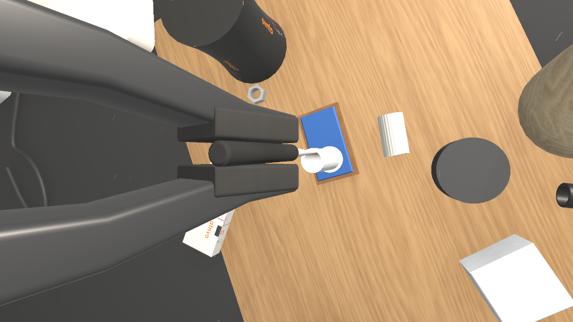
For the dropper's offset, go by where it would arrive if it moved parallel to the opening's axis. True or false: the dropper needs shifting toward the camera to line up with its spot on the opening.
False
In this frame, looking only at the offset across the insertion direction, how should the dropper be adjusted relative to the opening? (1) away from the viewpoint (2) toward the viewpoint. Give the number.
1
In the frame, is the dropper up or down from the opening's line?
It's up from the line in the frame.
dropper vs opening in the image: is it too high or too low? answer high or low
high
